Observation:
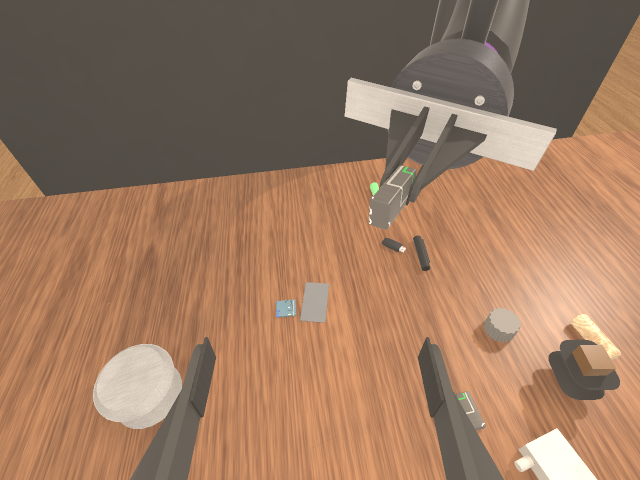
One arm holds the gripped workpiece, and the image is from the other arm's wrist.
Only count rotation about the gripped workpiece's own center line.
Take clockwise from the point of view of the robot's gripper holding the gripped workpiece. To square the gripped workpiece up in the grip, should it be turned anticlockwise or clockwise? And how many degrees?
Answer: 8.0° anticlockwise
